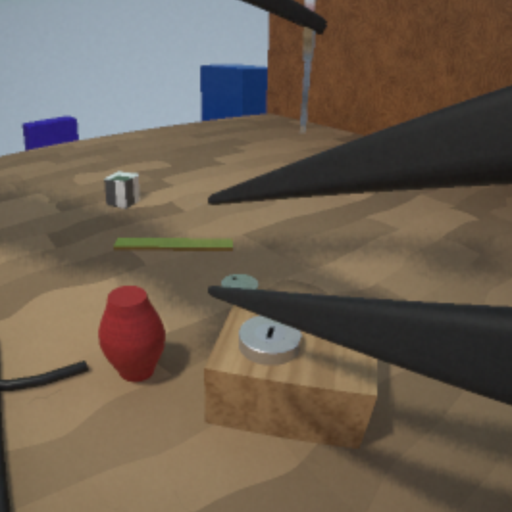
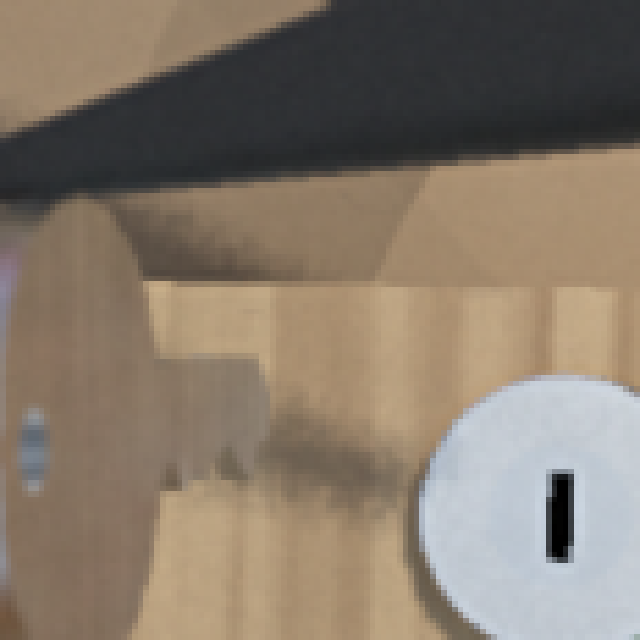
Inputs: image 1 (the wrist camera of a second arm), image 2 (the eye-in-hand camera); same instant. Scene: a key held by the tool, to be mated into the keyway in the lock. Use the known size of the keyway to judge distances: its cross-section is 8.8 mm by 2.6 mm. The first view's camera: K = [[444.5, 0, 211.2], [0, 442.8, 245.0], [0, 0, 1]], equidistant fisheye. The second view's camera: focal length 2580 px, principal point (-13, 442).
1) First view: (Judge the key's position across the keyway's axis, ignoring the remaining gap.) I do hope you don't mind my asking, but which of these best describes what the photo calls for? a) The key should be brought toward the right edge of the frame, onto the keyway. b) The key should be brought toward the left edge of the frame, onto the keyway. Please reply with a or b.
b
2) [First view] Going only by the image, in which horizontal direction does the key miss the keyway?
Rightward
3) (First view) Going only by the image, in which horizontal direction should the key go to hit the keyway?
Leftward
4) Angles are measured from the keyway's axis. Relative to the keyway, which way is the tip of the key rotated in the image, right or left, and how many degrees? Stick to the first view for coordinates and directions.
Left, 2 degrees
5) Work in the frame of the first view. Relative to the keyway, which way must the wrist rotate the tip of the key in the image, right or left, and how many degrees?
Right, 2 degrees
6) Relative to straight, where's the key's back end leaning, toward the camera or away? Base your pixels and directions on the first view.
It's leaning away from the camera.
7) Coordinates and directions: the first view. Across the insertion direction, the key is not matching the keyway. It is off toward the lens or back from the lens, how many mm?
Toward the lens, 9.4 mm.
